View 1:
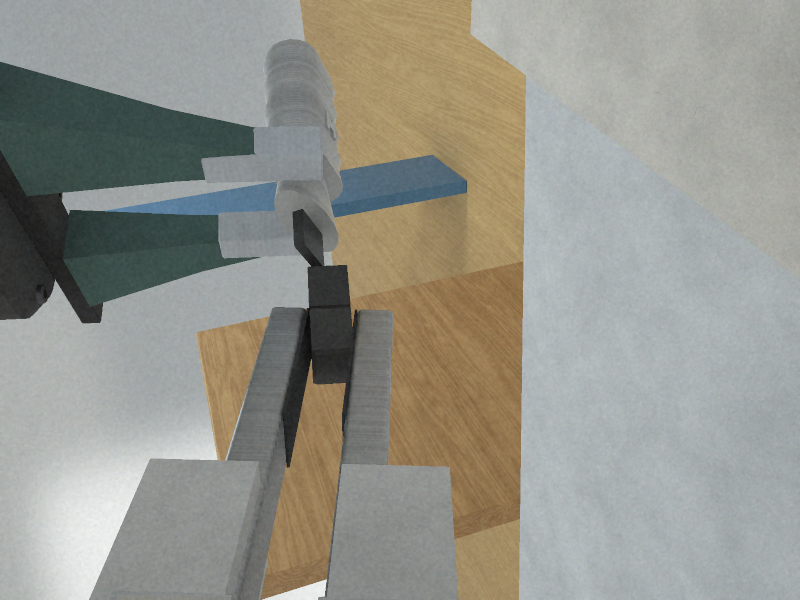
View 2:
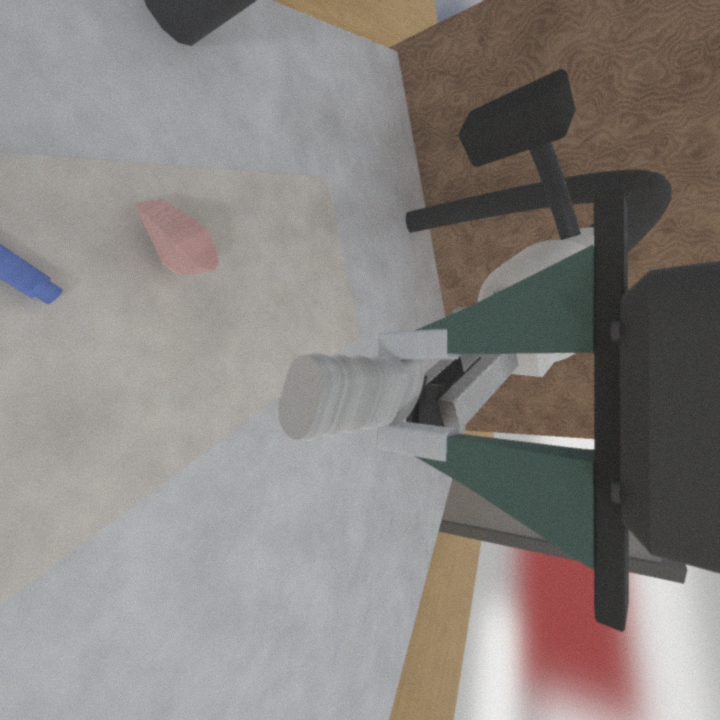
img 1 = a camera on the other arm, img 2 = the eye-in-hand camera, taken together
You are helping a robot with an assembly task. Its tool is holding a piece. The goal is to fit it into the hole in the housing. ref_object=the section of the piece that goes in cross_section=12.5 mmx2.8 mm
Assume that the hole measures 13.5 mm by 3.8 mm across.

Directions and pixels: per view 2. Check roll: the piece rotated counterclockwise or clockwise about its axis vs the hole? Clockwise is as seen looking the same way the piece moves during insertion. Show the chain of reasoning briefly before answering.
Across its leading end, its midline runs from (415, 401) to (425, 375)
Matched to the hole, that would run from (420, 402) to (420, 374)
So it's rolled about 23° clockwise
Answer: Clockwise

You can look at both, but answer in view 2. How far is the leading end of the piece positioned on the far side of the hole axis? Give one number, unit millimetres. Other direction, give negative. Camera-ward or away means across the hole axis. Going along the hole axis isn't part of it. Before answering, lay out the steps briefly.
View 2: leading end at (420, 388), hole at (415, 408)
View 1: leading end at (309, 257), hole at (327, 284)
Let g be the gap along the axis, d the offset away from view 2's camera, and s the offset downward in view 2
s ≈ -8.1 mm
In view 2 it looks -3.6 mm out along the axis: 0.53 g + 0.84 d + 0.04 s = -3.6
In view 1 it looks 7.1 mm out along the axis: 0.86 g - 0.1 d - 0.5 s = 7.1
Solving: g = 2.9 mm, d = -5.7 mm
Answer: -5.7

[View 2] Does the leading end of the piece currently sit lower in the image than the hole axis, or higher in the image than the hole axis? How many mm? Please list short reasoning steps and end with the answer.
Leading end at (420, 388), hole at (415, 408)
Gap along the axis ≈ 2.9 mm
Pushed straight in, it lands at (423, 388)
Its miss has a component of 19.1 px toward the top of the picture
Scale that way ≈ 2.35 px/mm
Offset = 19.1 / 2.35 = 8.1 mm
Answer: 8.1 mm higher

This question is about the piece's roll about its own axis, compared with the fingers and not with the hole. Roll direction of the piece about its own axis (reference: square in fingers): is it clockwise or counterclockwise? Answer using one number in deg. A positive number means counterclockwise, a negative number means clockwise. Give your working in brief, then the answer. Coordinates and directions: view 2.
Across its leading end, its midline runs from (415, 401) to (425, 375)
Square in the fingers, that would run from (420, 402) to (420, 374)
So it's rolled about 23° clockwise
Answer: -23
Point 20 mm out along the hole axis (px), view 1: (322, 222)
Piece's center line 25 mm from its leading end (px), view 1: (305, 178)
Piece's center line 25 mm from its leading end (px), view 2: (384, 391)
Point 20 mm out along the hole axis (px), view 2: (387, 412)
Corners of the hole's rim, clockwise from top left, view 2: (411, 392), (419, 393), (418, 424), (411, 423)
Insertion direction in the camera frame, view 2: [0.65, 0.02, 0.76]
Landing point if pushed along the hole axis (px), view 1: (310, 267)

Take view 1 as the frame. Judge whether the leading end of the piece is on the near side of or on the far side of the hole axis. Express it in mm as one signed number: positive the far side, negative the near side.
-9.0
